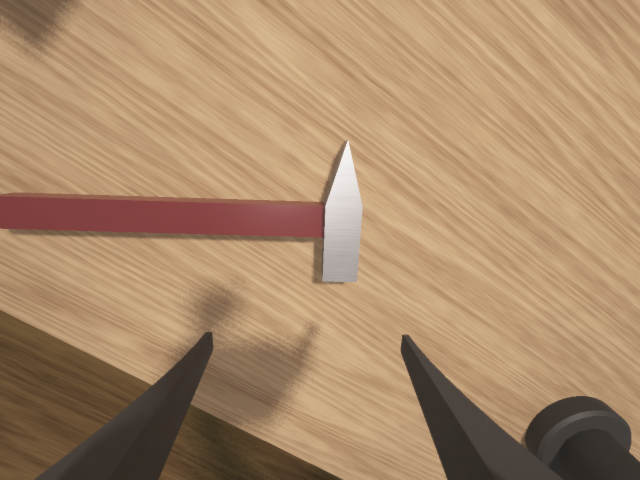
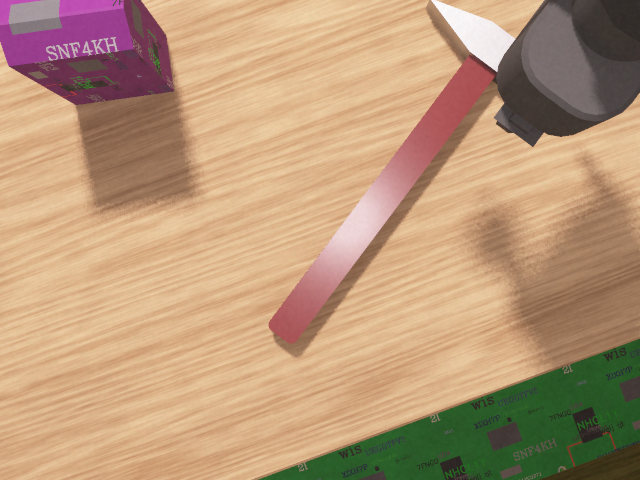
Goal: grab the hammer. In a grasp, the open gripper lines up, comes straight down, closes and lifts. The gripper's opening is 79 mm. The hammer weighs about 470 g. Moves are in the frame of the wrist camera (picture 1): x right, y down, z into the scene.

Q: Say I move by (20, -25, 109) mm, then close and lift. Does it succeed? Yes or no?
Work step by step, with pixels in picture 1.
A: Open fingertips: (288, 260) and (388, 262)
Their height above the table: 9 mm
Way in: clear.
The fingers overlap it by 16 mm from their tips.
Width at the pads: 25 mm
Once gripped, the pads press on it head-on.
Weight: about 470 g
Center of mass: (317, 223), 35 mm horizontally from the middle of where it's gripped
The pads can hold that.
Answer: Yes

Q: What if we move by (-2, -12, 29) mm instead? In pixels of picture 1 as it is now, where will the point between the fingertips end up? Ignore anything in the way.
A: (306, 298)

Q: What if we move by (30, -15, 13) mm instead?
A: (373, 298)

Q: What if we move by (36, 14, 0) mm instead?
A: (393, 373)

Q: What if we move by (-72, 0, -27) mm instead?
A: (84, 369)
